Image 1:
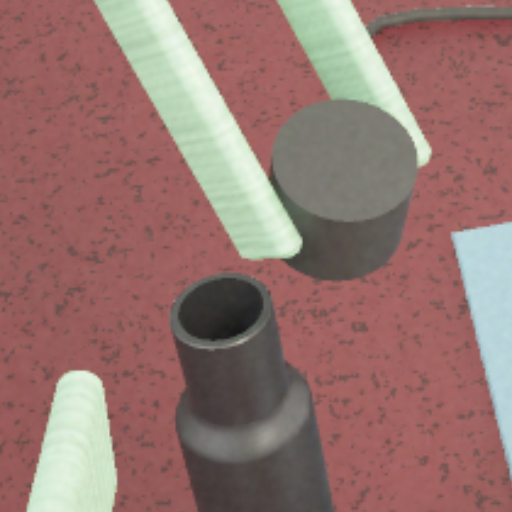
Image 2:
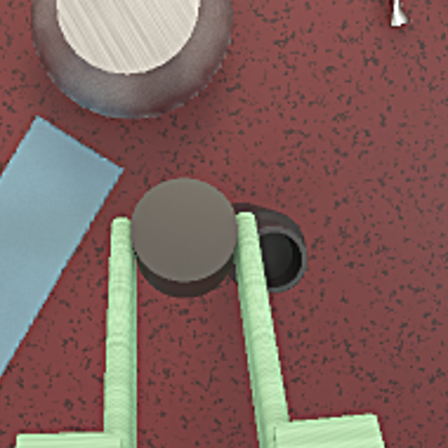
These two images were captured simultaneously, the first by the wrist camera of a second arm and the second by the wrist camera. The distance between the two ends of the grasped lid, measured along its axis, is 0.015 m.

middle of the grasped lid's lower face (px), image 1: [334, 221]
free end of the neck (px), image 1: [221, 308]
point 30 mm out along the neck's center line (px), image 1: [181, 135]
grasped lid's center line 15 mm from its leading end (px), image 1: [345, 159]
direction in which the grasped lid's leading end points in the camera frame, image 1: [-0.23, 0.59, 0.77]
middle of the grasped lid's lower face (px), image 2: [184, 250]
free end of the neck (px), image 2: [274, 259]
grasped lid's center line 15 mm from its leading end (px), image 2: [184, 229]
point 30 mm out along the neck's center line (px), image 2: [295, 276]
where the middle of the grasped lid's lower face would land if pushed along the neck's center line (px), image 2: [184, 248]
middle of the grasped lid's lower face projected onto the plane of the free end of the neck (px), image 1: [338, 248]
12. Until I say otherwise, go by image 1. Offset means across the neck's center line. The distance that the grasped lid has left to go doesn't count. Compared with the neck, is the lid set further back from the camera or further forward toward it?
Further back
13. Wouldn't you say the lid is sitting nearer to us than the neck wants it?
No
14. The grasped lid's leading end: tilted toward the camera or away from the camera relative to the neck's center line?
away
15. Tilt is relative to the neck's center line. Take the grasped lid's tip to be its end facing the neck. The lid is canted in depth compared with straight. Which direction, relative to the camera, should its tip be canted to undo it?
Toward the camera
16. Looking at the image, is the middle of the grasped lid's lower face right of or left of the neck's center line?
right
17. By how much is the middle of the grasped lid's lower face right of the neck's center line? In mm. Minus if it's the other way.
16
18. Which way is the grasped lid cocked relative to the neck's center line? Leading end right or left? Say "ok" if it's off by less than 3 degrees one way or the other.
left
